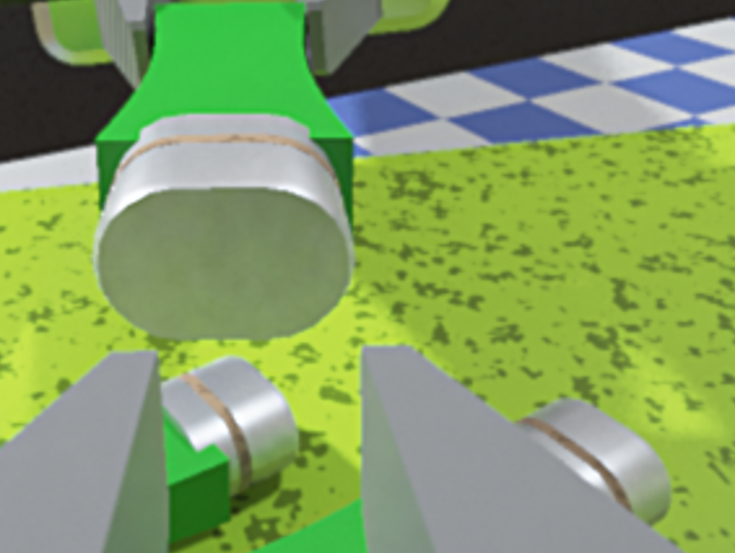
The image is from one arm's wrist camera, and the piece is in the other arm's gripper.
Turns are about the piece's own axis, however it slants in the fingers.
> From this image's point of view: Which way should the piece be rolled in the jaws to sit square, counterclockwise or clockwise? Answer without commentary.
Counterclockwise

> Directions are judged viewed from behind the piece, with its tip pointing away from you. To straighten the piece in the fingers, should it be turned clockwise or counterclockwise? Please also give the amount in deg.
Clockwise, 6°

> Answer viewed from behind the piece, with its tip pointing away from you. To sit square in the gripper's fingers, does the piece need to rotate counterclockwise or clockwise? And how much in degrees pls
Clockwise, 6°

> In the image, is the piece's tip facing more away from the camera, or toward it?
Toward
